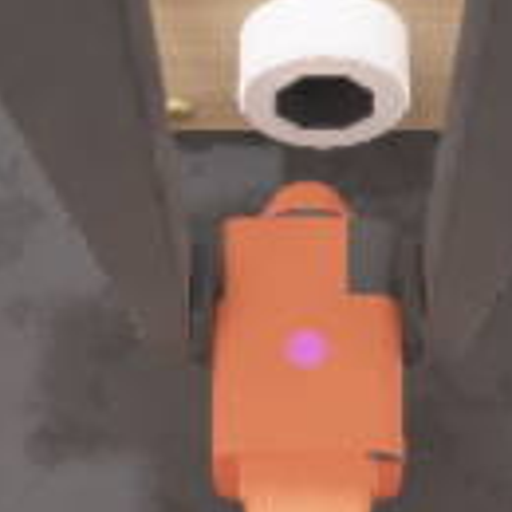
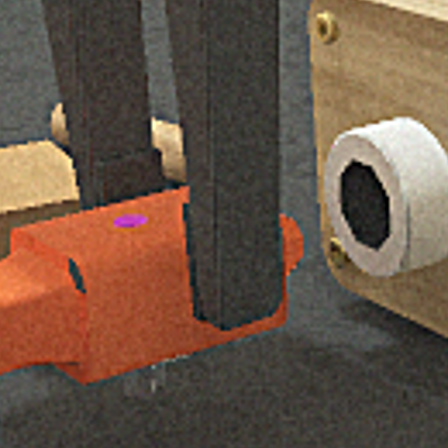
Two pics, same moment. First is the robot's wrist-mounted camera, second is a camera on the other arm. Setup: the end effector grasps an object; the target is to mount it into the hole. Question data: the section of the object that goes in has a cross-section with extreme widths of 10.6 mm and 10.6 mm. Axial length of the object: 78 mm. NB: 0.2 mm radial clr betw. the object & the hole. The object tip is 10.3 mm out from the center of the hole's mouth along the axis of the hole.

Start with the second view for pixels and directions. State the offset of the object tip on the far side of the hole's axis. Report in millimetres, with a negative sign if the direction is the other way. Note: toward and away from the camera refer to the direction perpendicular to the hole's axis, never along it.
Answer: +2.9
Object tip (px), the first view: [306, 195]
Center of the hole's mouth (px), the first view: [324, 103]
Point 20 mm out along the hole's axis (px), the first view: [324, 262]
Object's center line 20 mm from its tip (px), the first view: [307, 357]
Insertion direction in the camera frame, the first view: [0.00, -0.95, 0.31]
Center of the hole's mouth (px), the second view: [364, 205]
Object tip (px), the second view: [290, 240]
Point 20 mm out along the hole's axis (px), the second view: [231, 241]
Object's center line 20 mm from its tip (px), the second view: [152, 277]
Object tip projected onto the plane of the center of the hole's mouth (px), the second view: [357, 221]
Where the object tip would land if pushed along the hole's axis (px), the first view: [306, 117]
